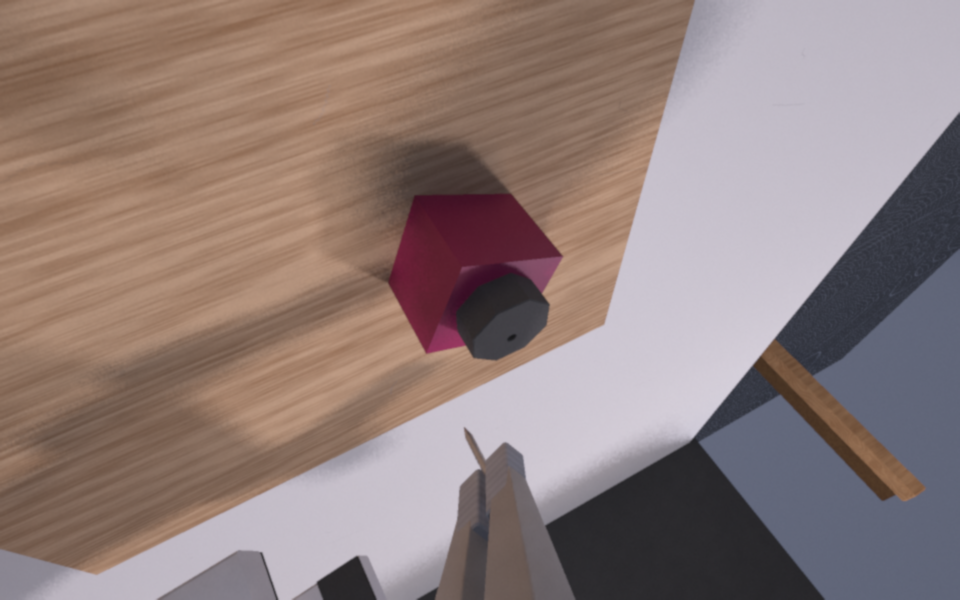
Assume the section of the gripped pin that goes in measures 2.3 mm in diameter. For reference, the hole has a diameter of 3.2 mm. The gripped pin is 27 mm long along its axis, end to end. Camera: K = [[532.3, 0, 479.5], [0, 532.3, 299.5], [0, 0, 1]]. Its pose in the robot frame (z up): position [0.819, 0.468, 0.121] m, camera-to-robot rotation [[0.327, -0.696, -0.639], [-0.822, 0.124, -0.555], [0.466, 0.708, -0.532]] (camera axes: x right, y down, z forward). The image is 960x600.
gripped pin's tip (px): (464, 427)
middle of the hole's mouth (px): (511, 337)
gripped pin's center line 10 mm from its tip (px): (478, 455)
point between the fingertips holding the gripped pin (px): (491, 471)
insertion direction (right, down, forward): [-0.47, -0.71, 0.53]
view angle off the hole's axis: 63°
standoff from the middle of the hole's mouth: 19.2 mm
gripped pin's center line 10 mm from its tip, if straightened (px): (480, 457)
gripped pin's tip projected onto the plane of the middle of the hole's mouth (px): (435, 374)

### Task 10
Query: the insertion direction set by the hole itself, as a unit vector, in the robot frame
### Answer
[0.00, 0.00, -1.00]

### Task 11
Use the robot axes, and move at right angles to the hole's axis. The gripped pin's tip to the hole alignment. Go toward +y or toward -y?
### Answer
-y

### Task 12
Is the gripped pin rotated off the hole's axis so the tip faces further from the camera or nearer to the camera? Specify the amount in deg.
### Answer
13° further

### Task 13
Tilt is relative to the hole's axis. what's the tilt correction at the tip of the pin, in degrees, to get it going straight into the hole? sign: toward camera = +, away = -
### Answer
+13°

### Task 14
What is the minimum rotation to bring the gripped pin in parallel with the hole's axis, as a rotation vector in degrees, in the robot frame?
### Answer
[8, -11, 0]

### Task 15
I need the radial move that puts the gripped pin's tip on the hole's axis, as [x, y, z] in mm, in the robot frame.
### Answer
[11.0, -24.1, 0.0]
